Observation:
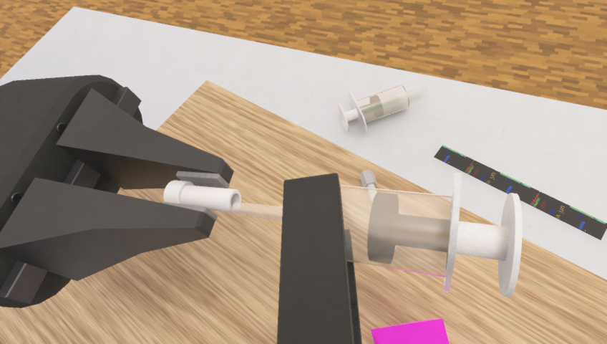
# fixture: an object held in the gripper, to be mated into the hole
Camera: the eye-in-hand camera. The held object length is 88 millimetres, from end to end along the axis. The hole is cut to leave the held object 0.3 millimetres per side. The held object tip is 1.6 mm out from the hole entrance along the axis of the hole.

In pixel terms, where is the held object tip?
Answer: (235, 207)
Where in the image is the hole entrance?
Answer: (235, 201)
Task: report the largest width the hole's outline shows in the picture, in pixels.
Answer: 16 px
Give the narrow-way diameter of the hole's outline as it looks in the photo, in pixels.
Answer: 9 px
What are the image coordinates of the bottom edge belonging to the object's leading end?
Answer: (234, 213)
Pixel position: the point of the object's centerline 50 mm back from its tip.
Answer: (374, 226)
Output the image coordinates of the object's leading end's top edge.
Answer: (235, 202)
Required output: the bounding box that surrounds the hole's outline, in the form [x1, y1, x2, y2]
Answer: [230, 193, 239, 208]
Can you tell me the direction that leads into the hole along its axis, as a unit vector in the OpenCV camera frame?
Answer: [-0.91, -0.05, 0.42]
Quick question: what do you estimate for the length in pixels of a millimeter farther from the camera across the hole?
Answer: 1.6
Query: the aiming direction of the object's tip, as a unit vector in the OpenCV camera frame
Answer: [-0.93, -0.08, 0.35]
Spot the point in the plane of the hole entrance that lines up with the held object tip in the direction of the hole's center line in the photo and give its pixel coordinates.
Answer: (231, 207)
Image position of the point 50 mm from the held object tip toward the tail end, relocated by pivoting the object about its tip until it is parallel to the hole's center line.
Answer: (372, 223)
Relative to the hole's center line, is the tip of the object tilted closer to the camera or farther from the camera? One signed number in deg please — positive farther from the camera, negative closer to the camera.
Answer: -5
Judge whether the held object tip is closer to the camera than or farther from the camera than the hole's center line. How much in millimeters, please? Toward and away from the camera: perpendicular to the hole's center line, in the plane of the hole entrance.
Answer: Closer, 2.0 mm
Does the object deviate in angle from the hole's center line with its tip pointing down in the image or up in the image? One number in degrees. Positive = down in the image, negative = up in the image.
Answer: -1
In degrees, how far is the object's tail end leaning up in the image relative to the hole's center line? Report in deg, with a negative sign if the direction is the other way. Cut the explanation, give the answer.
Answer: -1
